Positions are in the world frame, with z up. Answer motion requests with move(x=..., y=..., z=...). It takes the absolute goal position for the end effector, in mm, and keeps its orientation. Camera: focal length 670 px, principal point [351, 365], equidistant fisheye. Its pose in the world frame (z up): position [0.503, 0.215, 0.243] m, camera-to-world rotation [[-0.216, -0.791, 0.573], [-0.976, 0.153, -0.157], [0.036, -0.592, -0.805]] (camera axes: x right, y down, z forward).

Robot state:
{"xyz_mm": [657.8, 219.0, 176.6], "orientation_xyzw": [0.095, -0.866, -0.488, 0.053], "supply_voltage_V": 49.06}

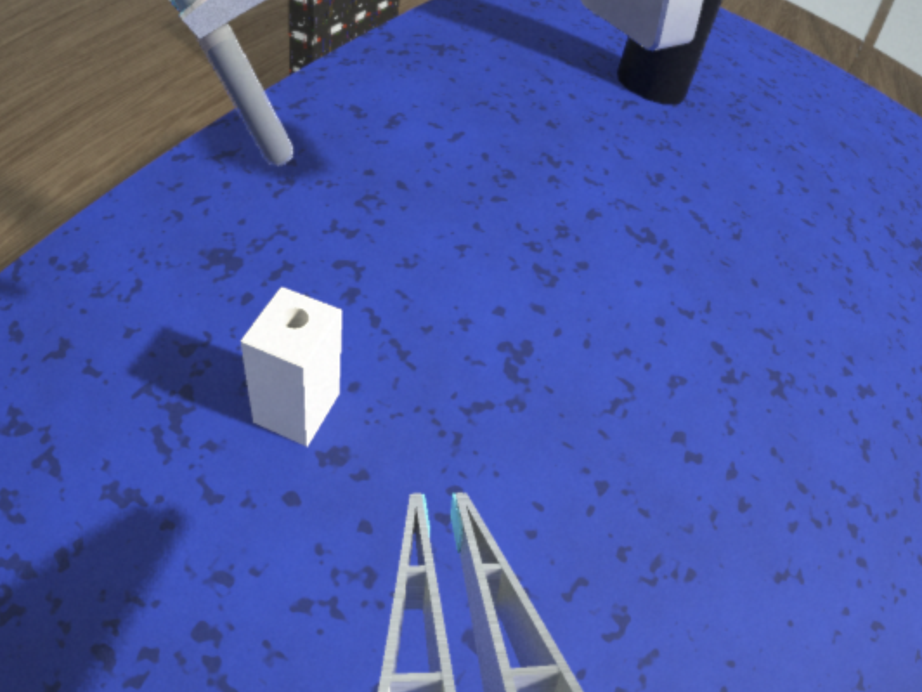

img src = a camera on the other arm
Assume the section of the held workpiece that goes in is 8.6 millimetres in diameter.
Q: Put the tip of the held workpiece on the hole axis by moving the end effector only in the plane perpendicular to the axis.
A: move(x=654.6, y=217.9, z=176.6)
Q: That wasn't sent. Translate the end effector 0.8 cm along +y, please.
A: move(x=657.8, y=227.0, z=176.6)
